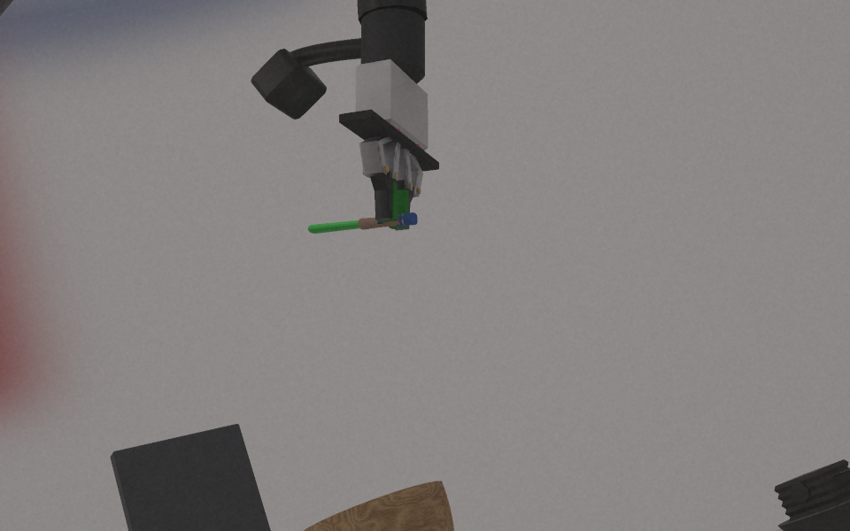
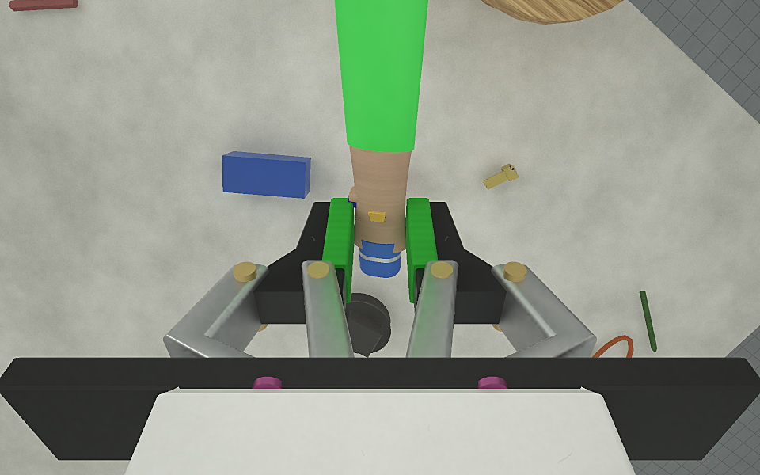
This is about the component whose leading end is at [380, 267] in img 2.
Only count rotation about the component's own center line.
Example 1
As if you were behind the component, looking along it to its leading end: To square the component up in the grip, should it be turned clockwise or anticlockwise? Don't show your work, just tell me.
Anticlockwise
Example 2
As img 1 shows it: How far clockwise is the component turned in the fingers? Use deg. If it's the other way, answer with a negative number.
-12
